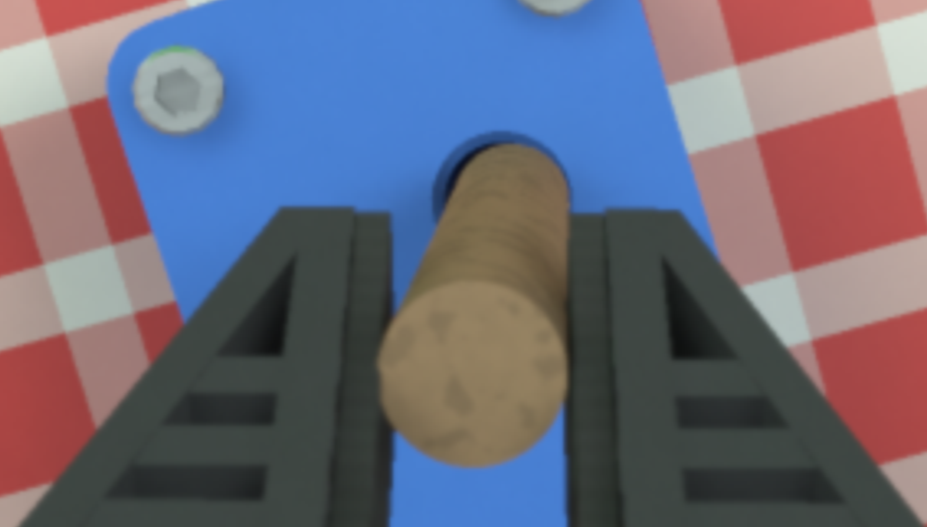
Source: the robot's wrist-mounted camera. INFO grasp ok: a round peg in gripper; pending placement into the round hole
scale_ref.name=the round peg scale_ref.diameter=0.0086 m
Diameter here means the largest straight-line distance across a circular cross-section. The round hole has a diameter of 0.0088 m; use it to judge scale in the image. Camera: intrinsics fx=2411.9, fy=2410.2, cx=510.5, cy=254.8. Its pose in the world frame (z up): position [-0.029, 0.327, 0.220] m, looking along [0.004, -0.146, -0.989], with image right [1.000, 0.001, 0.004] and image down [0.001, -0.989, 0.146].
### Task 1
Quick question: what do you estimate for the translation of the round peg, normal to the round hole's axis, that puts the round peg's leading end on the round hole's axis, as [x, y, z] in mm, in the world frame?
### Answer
[-0.8, -0.1, 0.0]
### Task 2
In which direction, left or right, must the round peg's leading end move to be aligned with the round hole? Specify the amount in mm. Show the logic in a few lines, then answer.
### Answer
Tip at (512, 200), round hole at (501, 201)
Gap along the axis ≈ 0.3 mm
Pushed straight in, it lands at (512, 200)
Its miss has a component of 10.1 px right
Scale that way ≈ 13.26 px/mm
Offset = 10.1 / 13.26 = 0.8 mm
Answer: Left, 0.8 mm
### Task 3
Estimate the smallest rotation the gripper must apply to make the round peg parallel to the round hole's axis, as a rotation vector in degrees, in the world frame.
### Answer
[1, 2, 0]
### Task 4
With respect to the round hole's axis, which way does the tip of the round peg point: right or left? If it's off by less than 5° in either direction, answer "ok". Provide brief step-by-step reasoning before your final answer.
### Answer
Tip at (512, 200)
50 mm back along its center line: (489, 299)
If it were straight, that would be at (515, 313)
The difference has a component of 26.3 px left
At about 18.26 px/mm, that's 26.3 / 18.26 = 1.4 mm
Its rear end leans asin(1.4 / 50) = 2° that way, so its tip points right
Answer: ok
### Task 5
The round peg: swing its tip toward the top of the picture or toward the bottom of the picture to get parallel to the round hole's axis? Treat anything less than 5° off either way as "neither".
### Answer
neither
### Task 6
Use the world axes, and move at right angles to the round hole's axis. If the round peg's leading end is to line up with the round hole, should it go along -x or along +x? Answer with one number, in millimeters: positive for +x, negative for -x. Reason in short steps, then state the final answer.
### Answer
Move right ≈ -0.8 mm, along [1.00, 0.00, 0.00]
Move toward the bottom of the picture ≈ 0.1 mm, along [0.00, -1.00, 0.00]
x: -0.8 × 1.0 + 0.1 × 0.0 = -0.8 mm
Answer: -0.8
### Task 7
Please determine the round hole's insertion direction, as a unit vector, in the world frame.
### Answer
[0.00, 0.00, -1.00]
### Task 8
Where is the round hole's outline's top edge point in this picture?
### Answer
(501, 143)
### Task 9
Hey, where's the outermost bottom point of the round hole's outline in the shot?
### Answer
(501, 258)
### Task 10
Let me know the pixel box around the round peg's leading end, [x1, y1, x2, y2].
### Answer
[455, 144, 568, 257]
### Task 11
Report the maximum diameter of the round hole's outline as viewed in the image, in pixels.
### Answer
117 px
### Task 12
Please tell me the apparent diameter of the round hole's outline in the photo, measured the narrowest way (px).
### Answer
115 px
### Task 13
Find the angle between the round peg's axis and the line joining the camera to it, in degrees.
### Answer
6°
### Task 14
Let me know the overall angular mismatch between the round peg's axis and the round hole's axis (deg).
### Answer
2°
